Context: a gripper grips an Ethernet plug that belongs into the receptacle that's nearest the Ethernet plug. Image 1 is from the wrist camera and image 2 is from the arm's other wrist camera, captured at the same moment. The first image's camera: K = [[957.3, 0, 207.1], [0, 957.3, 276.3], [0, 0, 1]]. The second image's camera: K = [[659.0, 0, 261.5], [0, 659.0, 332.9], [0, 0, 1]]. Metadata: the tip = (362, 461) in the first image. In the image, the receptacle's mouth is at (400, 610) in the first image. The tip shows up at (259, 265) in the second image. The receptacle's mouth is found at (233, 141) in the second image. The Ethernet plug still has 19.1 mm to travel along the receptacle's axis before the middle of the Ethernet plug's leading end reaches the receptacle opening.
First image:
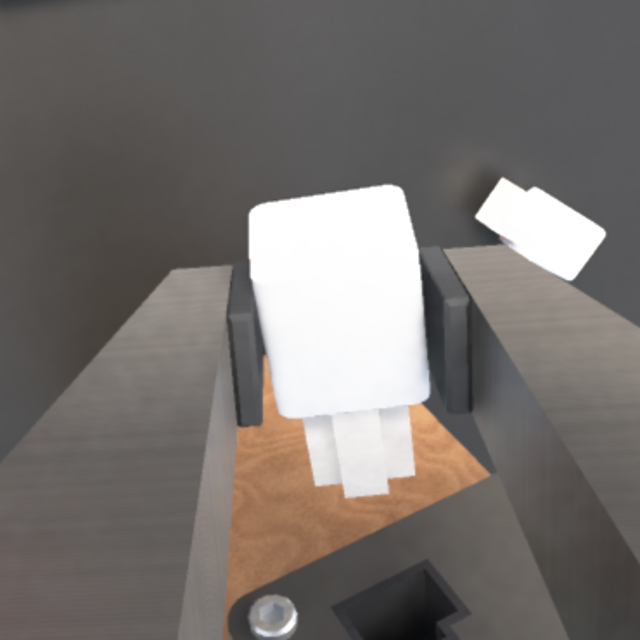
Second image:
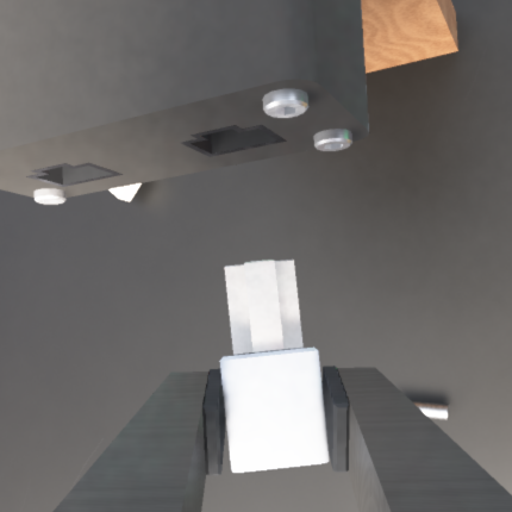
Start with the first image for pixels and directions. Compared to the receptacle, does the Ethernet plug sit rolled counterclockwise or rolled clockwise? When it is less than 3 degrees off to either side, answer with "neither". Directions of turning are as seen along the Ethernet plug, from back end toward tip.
Clockwise
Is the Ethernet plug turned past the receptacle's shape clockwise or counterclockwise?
clockwise
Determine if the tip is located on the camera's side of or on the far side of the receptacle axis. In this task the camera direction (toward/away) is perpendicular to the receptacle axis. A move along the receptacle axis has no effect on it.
Far side
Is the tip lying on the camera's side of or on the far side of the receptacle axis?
Far side
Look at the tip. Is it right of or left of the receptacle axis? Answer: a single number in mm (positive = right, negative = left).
-3
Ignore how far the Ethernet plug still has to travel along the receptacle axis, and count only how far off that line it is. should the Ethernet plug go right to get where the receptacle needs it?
yes
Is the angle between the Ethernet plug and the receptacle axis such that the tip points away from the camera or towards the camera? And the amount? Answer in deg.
Away, 1.0 degrees
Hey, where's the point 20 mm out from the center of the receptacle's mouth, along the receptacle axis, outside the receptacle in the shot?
(394, 503)
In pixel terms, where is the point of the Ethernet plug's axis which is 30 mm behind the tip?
(333, 260)
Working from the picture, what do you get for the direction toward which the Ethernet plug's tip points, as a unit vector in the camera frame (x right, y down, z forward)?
[0.19, 0.79, 0.58]
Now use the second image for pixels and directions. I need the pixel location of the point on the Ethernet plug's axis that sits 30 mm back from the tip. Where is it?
(277, 440)
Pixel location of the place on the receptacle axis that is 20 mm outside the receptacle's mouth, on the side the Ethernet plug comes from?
(241, 265)
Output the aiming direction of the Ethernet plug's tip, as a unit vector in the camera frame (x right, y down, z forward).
[-0.10, -0.99, 0.03]
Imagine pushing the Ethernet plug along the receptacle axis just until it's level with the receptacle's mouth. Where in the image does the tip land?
(252, 154)
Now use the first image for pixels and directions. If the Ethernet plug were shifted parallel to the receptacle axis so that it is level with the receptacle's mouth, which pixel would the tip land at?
(370, 561)
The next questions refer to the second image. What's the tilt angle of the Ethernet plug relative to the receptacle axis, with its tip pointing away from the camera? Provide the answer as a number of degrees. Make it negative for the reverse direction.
0.8
